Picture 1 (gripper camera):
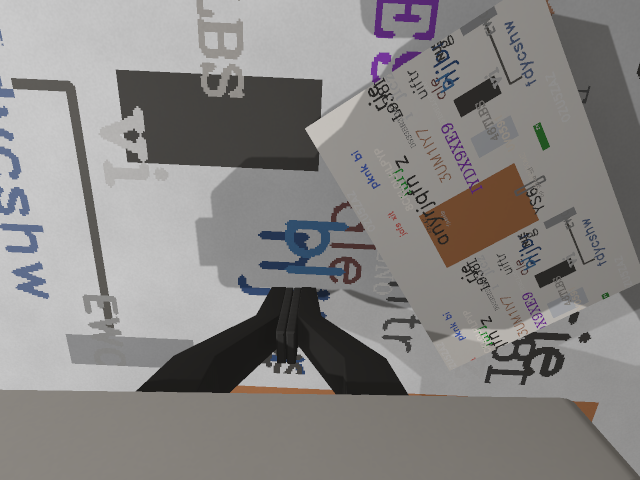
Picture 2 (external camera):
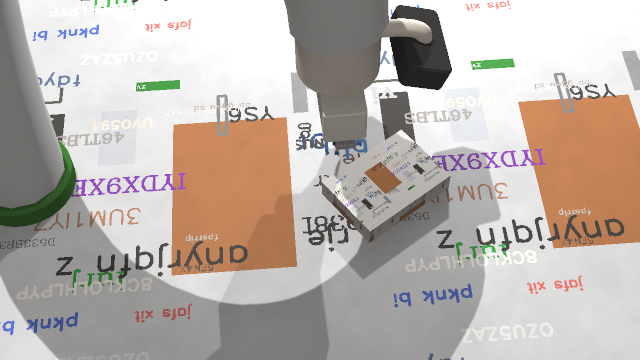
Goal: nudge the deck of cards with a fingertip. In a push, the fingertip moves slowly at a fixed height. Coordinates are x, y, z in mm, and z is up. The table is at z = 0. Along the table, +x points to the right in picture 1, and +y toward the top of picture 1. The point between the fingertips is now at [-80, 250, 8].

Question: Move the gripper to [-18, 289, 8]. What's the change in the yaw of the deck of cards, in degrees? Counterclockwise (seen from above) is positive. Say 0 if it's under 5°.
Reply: 0

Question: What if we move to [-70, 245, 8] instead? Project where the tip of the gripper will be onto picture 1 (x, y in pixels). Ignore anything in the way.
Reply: [324, 313]
